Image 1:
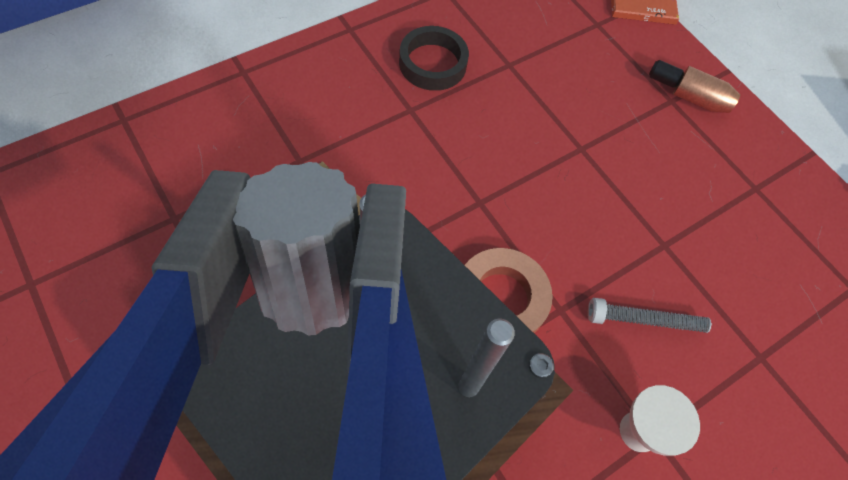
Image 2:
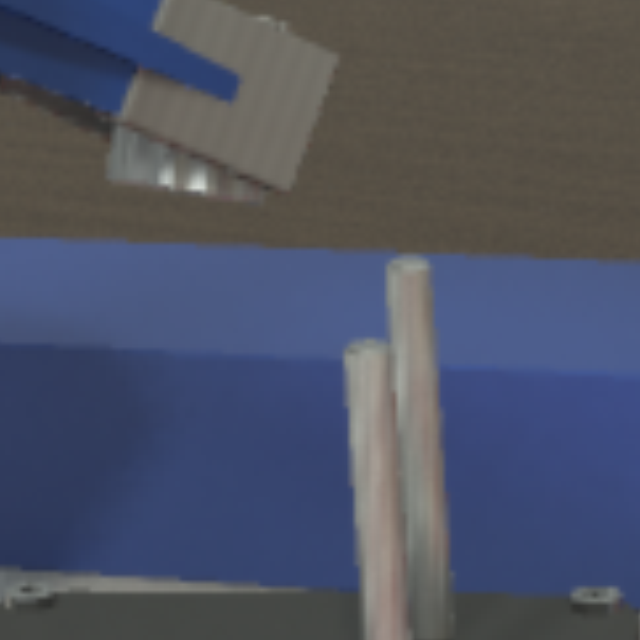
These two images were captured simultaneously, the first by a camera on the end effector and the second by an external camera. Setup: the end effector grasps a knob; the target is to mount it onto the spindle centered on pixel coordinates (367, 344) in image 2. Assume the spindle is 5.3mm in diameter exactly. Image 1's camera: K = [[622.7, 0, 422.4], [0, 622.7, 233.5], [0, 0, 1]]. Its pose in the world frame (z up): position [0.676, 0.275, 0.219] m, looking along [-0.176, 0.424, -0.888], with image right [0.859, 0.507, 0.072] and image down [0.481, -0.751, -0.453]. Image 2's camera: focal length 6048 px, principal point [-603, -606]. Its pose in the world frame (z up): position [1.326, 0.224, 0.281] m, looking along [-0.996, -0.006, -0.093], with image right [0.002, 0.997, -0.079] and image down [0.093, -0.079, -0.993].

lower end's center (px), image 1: [313, 291]
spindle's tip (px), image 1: [501, 330]
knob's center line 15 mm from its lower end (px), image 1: [300, 228]
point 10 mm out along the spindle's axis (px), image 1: [512, 312]
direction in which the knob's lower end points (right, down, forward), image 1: [0.01, 0.71, 0.70]
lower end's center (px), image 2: [184, 191]
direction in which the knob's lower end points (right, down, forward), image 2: [-0.16, 0.98, -0.14]
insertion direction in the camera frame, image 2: [0.08, 0.99, 0.09]
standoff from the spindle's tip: 11.3 mm
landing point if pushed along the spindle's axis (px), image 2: [191, 288]
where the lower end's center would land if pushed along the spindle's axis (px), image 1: [318, 314]

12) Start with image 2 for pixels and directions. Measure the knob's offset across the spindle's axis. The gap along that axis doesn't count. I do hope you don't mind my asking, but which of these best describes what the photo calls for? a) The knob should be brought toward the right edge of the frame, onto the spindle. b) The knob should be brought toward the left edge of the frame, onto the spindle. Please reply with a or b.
a

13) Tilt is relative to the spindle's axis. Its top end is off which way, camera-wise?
Away from the camera.

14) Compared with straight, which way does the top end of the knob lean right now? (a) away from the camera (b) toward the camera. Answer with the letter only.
a

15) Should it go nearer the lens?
Yes

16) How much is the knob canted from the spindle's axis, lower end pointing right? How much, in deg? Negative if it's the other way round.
-12

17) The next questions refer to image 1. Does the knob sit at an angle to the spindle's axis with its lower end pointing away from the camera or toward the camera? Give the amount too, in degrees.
18° toward

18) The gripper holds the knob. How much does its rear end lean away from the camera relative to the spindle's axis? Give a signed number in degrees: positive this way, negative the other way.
18
